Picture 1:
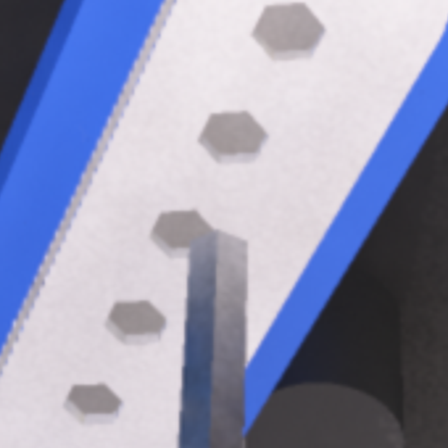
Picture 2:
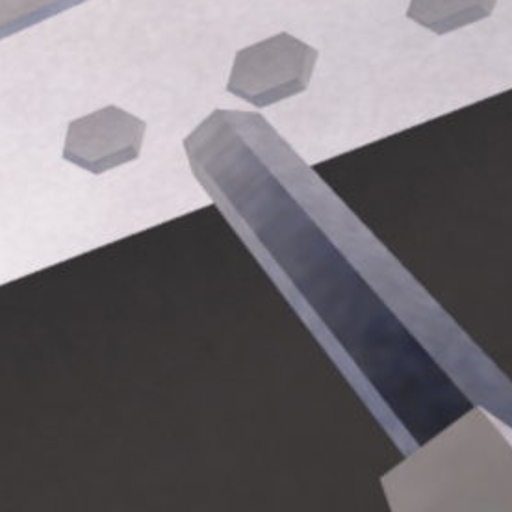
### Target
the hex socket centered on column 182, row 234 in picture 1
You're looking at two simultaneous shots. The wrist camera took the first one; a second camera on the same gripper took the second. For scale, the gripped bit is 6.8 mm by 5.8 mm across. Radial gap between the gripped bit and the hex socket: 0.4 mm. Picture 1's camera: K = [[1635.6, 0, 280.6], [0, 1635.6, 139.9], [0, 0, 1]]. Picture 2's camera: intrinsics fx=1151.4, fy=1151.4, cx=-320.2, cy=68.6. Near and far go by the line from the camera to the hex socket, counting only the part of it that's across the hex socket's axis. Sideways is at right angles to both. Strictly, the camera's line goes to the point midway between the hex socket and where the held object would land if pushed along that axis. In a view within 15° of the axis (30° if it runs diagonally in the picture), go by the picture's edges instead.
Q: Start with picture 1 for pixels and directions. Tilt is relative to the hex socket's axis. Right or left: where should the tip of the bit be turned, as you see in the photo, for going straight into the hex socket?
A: right
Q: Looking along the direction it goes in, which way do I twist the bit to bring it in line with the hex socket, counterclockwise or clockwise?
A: Twist it 24° clockwise.
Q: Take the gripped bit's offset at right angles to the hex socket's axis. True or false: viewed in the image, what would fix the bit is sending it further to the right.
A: False
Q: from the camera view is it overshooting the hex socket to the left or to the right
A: to the right
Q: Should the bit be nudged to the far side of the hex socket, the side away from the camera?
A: Yes
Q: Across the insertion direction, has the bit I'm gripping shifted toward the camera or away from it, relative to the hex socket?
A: It has shifted toward the camera.
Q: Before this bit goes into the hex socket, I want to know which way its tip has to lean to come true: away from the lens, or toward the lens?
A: Away from the lens
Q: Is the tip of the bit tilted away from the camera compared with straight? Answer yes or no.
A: no
